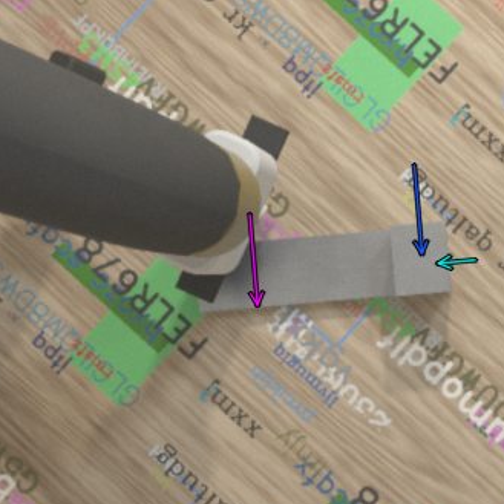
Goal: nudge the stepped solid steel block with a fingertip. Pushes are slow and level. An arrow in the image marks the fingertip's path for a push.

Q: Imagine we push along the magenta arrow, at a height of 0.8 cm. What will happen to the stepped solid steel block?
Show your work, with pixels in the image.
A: The push goes from [249, 214] to [257, 304].
In the image, it goes mostly down.
The center of mass is at [364, 264].
The push's line passes left of the center of mass.
Pushing down, left of the center of mass, turns it counterclockwise.
Answer: It slides, and turns counterclockwise by about 25° (seen from above).
